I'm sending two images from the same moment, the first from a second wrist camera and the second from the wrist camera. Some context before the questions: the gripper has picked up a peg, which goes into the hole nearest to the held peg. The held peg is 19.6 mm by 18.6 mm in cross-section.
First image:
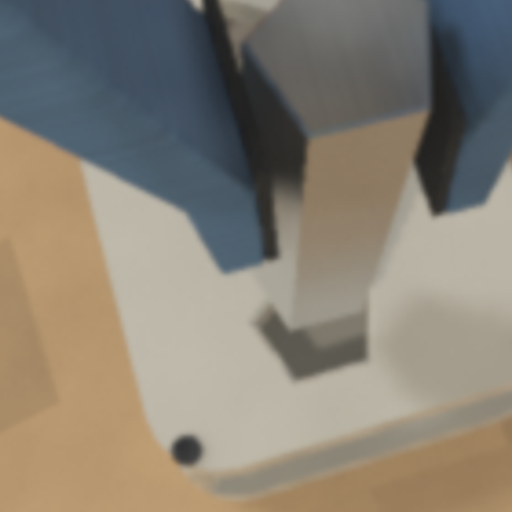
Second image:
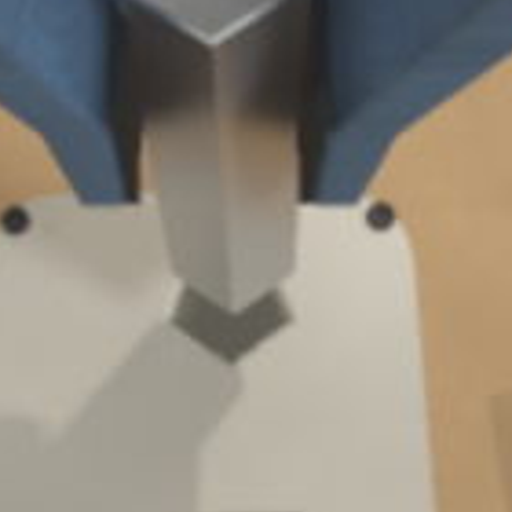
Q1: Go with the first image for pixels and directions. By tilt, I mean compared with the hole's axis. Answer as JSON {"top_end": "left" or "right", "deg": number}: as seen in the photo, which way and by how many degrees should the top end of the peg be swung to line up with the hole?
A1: {"top_end": "left", "deg": 4}

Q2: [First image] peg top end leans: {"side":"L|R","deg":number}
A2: {"side":"R","deg":4}

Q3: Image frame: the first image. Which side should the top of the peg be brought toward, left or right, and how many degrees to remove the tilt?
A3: Left, 4°

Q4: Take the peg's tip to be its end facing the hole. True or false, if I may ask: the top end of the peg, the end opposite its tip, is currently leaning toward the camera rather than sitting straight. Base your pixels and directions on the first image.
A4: True
